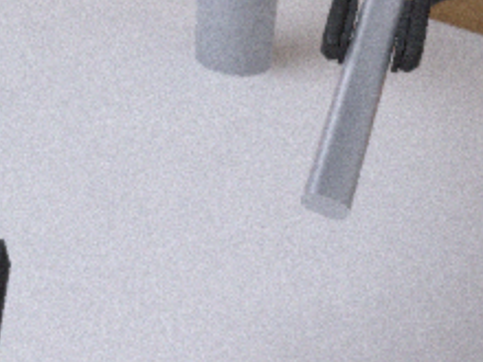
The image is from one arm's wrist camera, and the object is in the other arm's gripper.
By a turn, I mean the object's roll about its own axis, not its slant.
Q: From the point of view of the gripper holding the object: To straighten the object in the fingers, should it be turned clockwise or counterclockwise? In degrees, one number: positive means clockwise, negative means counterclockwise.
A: 14

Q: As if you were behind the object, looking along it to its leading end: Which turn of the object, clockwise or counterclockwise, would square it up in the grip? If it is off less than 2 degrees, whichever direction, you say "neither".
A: Clockwise
